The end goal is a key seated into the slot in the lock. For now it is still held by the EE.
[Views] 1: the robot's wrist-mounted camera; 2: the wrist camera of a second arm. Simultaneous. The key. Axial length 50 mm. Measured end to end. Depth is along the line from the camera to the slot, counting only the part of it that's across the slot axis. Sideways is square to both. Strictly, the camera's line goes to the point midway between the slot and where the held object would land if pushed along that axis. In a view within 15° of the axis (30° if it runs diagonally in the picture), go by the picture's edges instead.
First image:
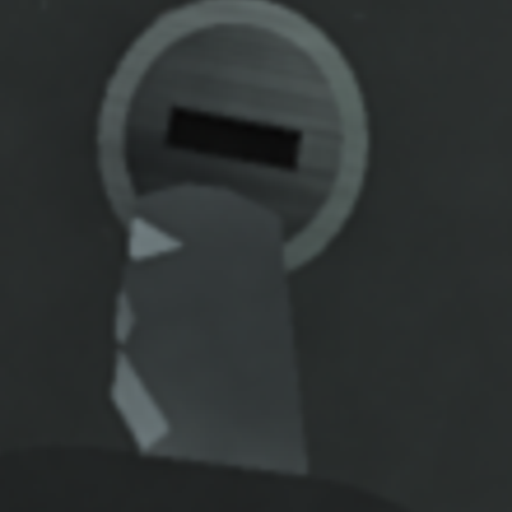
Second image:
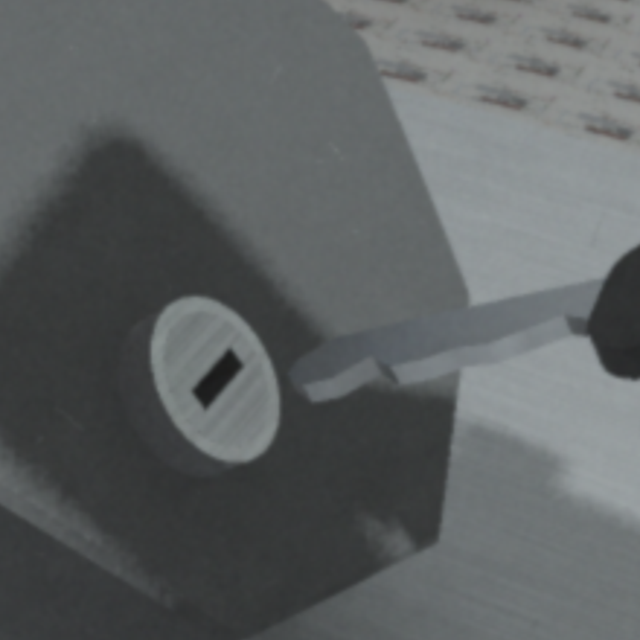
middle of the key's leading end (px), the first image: (205, 204)
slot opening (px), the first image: (233, 138)
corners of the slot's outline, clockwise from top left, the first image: (171, 104), (303, 130), (296, 172), (163, 145)
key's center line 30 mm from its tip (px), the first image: (197, 491)
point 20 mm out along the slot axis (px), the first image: (251, 192)
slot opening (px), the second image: (217, 378)
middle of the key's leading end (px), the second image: (297, 375)
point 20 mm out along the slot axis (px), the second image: (374, 304)
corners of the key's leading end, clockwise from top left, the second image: (297, 360), (307, 377), (297, 391), (287, 374)
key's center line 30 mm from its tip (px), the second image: (595, 312)
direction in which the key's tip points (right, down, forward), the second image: [-0.79, 0.06, 0.60]
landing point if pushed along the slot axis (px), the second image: (226, 407)
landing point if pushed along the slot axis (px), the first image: (201, 177)

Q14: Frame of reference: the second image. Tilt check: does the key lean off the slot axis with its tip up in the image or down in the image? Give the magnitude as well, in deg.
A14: up, 9°

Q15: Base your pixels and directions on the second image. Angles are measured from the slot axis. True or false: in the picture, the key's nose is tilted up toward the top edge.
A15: True

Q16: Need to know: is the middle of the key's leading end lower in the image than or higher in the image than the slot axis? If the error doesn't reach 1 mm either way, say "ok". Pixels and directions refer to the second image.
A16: lower

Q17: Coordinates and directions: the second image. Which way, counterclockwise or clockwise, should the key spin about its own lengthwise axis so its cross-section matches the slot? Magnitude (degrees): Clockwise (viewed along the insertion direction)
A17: clockwise, 4°

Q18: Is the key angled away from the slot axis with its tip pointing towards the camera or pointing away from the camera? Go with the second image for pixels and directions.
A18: towards

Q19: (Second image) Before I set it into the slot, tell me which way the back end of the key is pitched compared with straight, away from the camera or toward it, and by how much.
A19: Away from the camera by 2°

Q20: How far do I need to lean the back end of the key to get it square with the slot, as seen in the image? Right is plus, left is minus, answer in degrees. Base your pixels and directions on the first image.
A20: 2°

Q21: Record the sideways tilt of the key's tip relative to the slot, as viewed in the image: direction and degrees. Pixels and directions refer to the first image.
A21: Right, 2°

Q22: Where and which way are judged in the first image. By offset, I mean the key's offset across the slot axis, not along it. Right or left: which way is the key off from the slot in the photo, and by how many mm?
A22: Left, 2.0 mm

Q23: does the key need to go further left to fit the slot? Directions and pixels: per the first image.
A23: no
